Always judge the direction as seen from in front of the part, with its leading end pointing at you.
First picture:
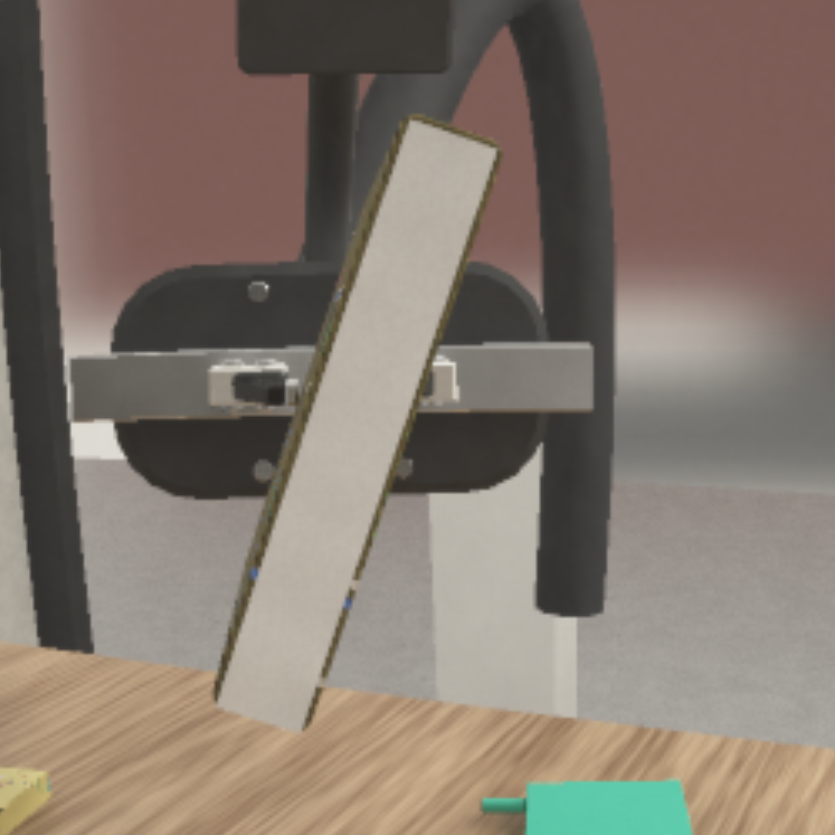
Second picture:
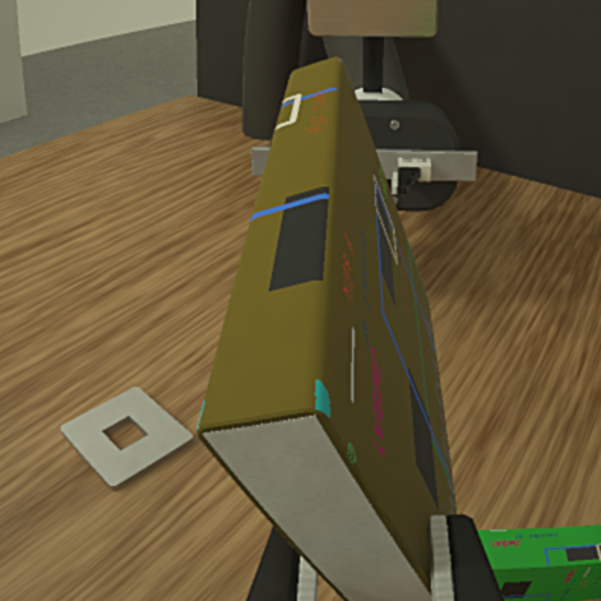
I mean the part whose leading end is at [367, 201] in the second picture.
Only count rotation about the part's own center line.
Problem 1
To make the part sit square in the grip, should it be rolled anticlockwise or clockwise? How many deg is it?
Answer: 20° anticlockwise
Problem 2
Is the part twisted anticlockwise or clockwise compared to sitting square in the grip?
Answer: clockwise
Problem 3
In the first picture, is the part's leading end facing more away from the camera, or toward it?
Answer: toward
